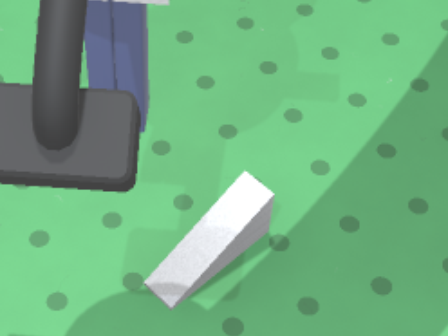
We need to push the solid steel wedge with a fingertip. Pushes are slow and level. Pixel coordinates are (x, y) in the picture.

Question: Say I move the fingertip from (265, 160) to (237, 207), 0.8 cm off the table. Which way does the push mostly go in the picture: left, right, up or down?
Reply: down

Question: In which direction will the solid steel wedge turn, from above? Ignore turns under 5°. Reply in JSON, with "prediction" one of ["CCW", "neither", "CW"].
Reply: {"prediction": "neither"}
